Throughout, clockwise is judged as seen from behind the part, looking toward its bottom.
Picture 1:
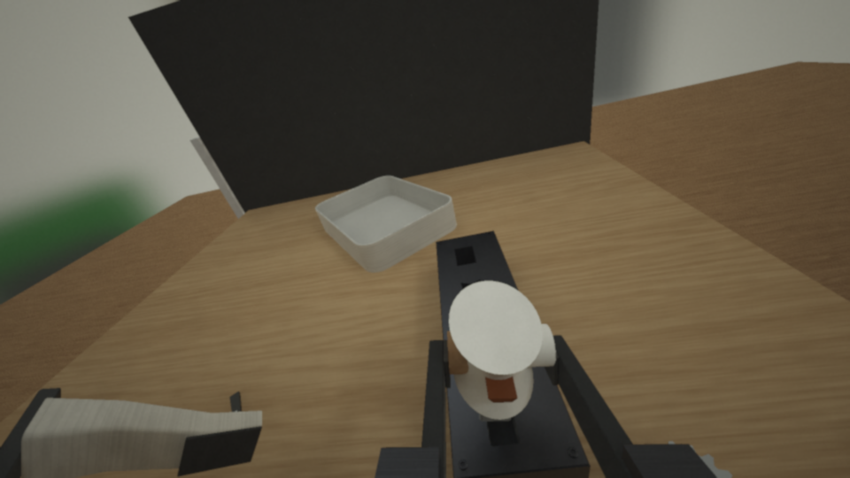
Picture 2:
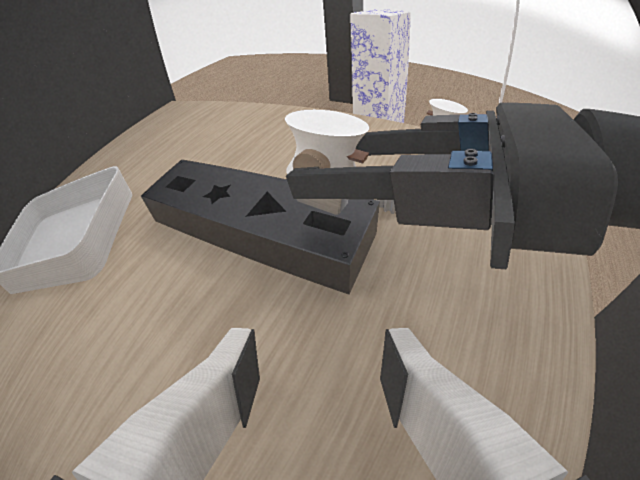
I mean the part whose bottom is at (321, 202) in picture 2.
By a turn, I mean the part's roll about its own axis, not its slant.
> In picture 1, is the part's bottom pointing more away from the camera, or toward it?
Away

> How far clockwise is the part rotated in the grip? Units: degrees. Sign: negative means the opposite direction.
0
